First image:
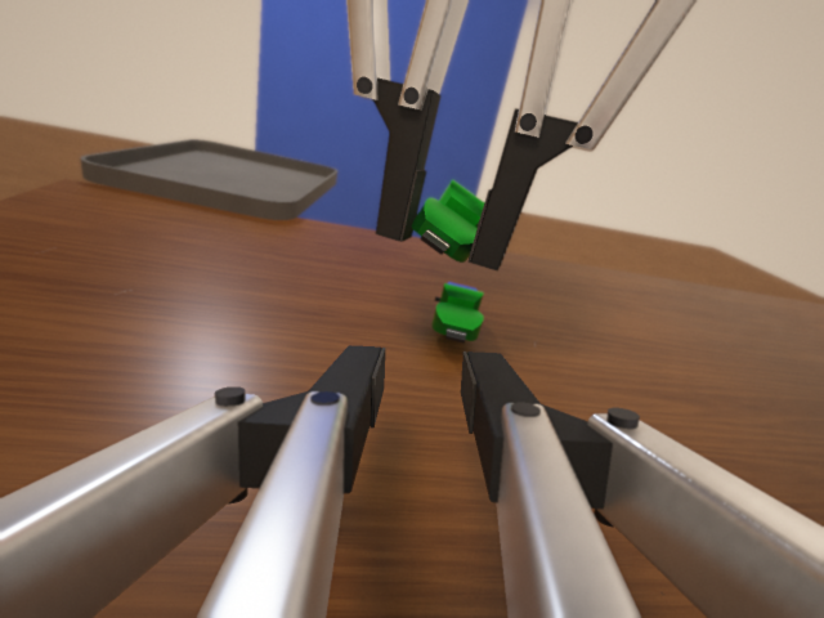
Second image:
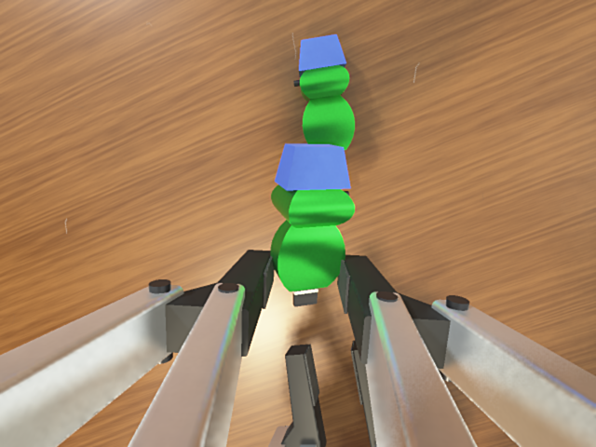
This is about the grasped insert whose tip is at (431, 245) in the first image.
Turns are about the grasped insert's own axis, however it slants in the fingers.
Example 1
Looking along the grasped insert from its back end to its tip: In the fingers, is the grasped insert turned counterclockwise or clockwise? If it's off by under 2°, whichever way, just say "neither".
Counterclockwise
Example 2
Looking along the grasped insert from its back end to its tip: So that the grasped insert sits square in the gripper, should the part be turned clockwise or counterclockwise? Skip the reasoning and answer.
Clockwise
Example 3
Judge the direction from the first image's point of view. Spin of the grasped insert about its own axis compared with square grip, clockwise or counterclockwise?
Clockwise
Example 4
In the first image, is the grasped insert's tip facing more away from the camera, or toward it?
Toward
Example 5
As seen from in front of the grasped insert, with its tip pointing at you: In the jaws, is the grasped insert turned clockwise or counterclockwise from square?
Clockwise
